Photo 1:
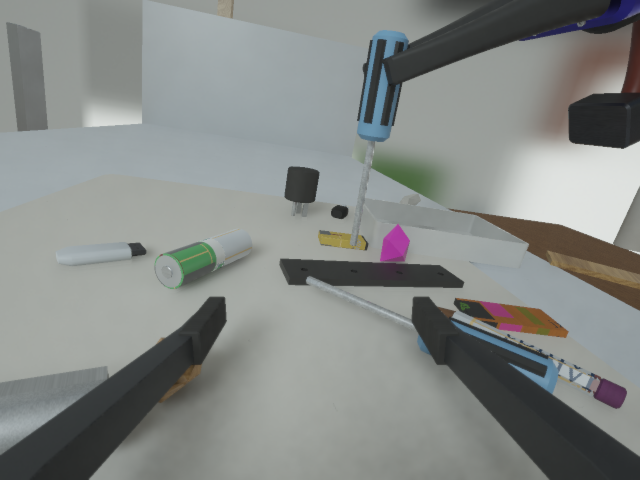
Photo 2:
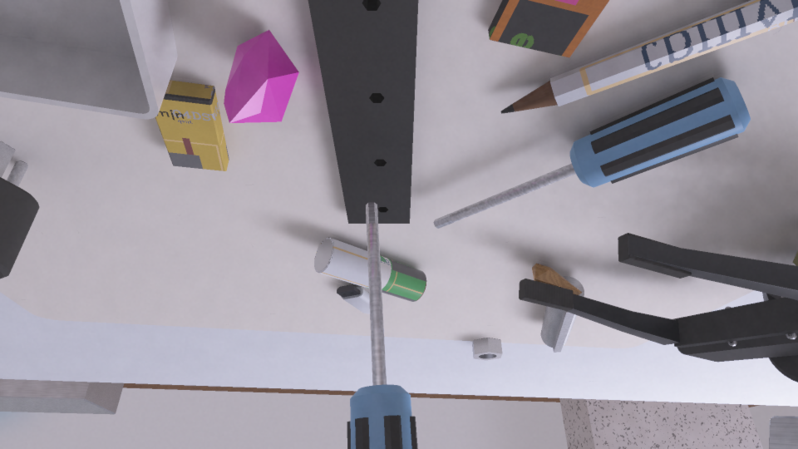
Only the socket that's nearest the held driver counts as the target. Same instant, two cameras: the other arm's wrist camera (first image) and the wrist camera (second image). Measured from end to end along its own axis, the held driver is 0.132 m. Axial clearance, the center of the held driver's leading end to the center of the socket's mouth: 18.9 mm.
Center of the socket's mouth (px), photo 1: [354, 271]
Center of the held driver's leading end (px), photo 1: [352, 244]
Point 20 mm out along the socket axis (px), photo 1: [359, 245]
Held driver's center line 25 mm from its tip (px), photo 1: [359, 211]
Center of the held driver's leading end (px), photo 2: [371, 204]
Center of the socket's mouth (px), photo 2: [380, 162]
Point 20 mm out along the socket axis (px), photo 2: [379, 201]
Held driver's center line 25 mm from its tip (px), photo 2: [374, 259]
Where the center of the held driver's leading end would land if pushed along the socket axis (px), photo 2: [372, 167]
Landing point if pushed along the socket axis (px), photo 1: [347, 269]

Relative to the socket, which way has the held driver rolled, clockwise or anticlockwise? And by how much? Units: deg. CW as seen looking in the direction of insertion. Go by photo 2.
Hard to tell from this view: somewhere between 28 degrees clockwise and 5 degrees anticlockwise. A closer look or another angle would help.

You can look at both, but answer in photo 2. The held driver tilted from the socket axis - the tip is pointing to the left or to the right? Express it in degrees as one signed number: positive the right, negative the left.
-4

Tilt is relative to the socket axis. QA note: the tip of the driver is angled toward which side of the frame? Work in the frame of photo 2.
Left

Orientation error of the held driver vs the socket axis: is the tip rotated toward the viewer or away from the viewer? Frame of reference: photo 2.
Toward

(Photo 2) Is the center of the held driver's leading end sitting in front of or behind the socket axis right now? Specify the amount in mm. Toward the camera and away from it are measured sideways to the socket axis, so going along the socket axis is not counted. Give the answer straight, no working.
3.8 mm behind

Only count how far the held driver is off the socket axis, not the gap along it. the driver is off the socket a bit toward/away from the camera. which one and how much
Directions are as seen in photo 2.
away, 3.8 mm

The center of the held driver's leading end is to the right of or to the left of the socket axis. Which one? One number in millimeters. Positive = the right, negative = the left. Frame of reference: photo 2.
-3.2

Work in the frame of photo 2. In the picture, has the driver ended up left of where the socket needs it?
Yes
